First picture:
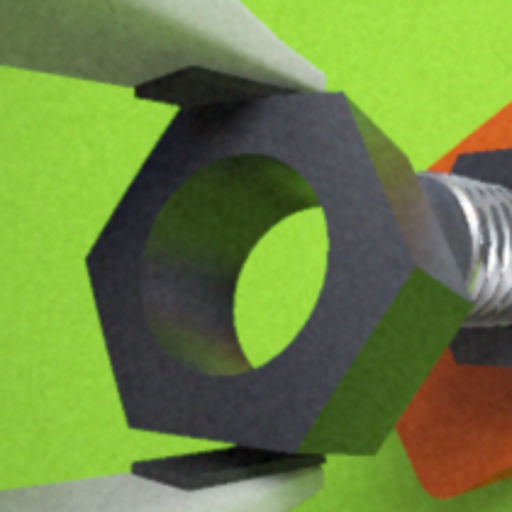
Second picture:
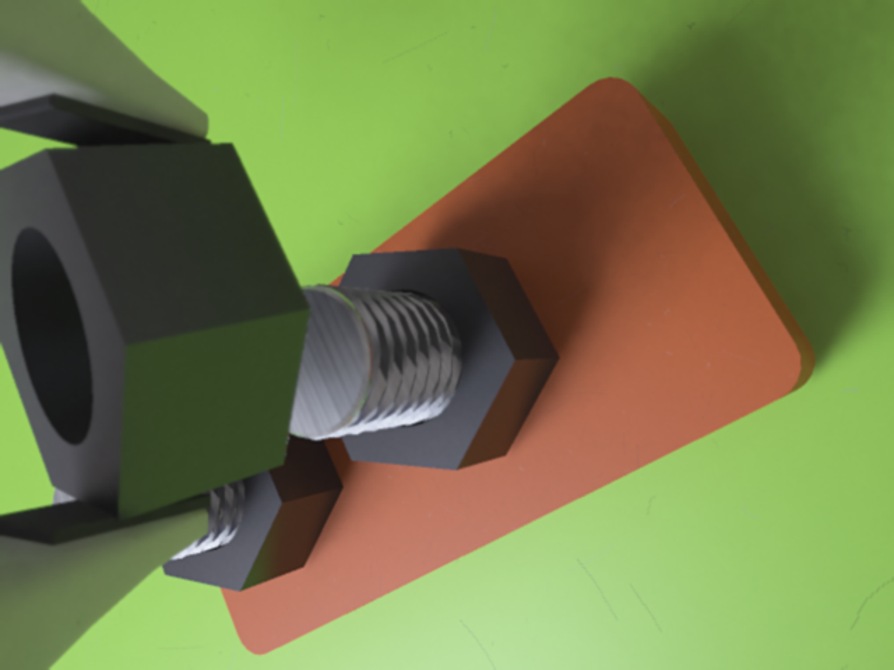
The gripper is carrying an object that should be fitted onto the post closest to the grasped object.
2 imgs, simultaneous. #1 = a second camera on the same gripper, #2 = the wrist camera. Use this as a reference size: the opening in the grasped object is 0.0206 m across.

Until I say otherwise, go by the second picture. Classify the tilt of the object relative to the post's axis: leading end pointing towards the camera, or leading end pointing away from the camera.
towards
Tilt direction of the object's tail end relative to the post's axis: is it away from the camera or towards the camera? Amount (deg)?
away, 17°
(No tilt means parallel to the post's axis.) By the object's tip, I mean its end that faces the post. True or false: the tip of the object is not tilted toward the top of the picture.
False
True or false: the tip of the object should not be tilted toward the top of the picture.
True
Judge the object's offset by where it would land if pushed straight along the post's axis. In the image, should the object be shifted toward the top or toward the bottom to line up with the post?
Toward the bottom
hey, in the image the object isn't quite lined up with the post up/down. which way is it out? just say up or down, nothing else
up
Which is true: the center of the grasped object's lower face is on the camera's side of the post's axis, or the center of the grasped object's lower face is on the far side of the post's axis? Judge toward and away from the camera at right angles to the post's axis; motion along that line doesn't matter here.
camera's side
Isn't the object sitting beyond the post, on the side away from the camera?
No
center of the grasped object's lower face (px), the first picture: (313, 298)
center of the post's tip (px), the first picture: (412, 248)
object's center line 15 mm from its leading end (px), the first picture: (239, 266)
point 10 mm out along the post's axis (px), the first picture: (357, 244)
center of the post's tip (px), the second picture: (305, 361)
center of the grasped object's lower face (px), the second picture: (217, 307)
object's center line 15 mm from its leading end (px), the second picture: (71, 334)
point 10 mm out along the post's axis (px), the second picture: (247, 363)
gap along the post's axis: 15.7 mm
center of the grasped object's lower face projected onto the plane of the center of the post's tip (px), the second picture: (312, 312)
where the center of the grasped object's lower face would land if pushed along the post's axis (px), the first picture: (404, 298)
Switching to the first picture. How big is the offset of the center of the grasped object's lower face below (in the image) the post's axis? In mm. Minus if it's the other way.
6.2
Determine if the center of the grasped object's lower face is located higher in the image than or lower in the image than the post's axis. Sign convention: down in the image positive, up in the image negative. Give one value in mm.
6.2
